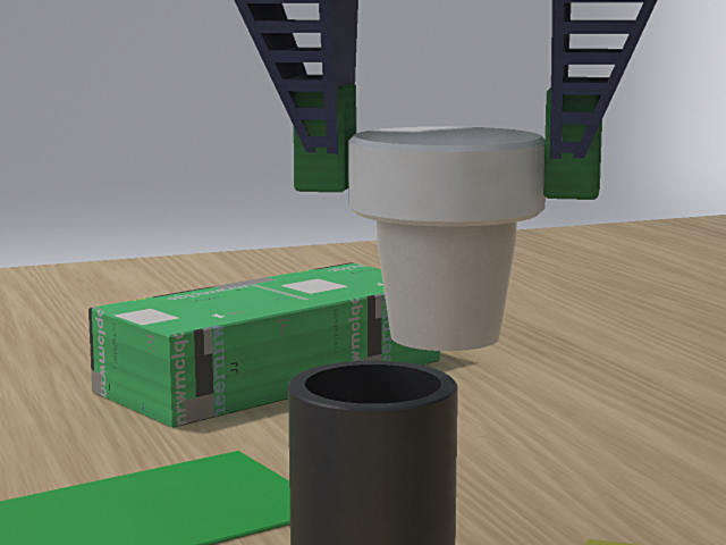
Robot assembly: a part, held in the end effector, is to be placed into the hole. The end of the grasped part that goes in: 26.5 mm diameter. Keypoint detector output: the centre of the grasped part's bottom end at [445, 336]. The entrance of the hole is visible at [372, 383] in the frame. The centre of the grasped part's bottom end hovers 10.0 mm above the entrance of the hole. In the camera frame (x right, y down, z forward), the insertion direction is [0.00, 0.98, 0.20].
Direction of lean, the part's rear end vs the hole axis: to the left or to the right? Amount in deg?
0 deg

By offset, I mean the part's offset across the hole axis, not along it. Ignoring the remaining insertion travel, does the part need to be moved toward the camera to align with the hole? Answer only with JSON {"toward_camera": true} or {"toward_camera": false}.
{"toward_camera": false}

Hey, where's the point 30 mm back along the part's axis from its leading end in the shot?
[446, 182]

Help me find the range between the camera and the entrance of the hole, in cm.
25.5 cm

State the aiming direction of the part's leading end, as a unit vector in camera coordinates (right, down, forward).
[0.00, 0.98, 0.20]

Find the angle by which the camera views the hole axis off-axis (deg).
73 deg

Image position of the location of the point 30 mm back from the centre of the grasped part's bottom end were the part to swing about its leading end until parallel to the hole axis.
[446, 182]

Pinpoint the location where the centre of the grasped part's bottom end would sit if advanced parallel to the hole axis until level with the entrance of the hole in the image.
[444, 386]
